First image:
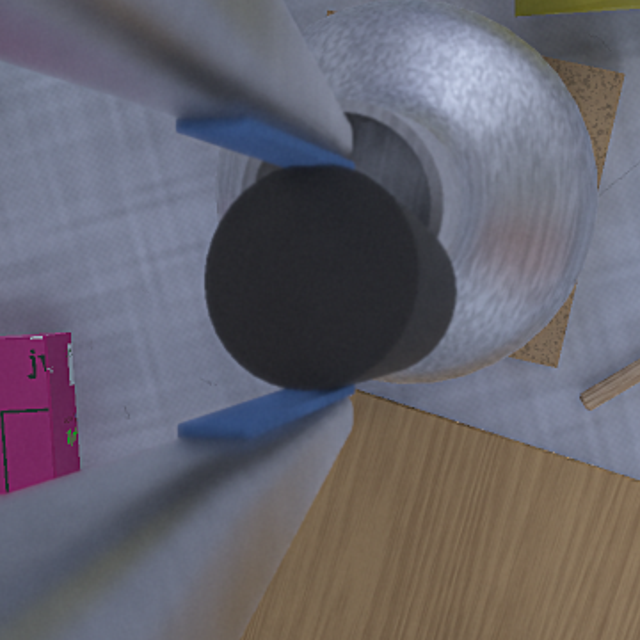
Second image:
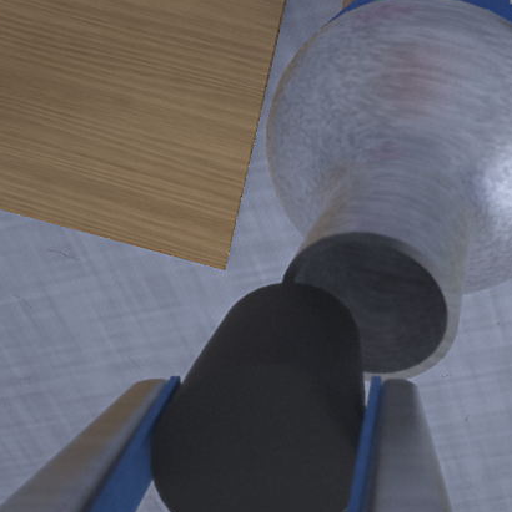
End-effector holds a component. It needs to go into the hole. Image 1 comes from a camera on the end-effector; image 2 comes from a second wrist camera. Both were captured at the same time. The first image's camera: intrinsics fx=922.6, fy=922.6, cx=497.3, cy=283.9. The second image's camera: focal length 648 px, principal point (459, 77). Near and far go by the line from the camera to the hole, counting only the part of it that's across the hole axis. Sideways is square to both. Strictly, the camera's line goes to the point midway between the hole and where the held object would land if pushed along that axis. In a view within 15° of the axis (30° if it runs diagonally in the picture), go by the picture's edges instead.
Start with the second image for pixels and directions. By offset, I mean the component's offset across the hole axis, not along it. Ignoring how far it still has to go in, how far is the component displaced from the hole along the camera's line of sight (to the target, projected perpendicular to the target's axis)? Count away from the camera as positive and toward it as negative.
+10.1 mm
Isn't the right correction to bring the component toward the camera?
Yes
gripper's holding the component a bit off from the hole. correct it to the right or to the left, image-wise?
to the right
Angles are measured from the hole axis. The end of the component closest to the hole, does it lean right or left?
It leans left.
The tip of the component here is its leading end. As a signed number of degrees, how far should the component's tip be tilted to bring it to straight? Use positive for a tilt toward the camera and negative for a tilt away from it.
+13°
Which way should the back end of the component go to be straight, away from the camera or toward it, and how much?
Away from the camera, 13 degrees.
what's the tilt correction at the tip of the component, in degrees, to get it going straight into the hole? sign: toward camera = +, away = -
+13°
